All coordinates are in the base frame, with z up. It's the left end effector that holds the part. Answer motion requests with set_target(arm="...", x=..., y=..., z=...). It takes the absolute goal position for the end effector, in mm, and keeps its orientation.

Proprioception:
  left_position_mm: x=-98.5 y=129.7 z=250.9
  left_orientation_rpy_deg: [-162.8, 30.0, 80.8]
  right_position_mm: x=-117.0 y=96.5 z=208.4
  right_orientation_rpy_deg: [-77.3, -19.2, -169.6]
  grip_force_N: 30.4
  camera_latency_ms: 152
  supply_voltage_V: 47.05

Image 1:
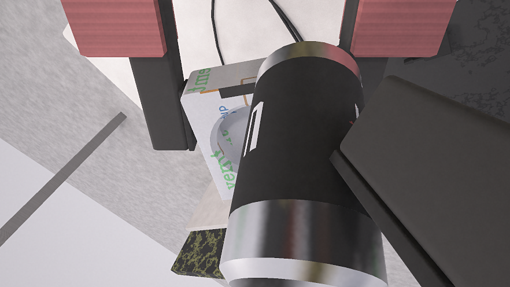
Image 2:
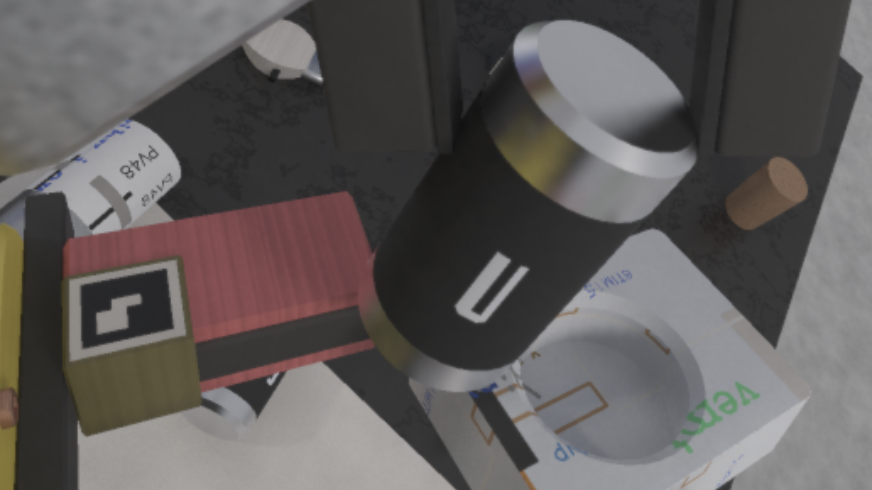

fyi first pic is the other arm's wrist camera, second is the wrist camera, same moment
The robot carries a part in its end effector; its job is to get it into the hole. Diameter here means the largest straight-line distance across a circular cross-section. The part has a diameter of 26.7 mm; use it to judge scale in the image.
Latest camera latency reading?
152 ms
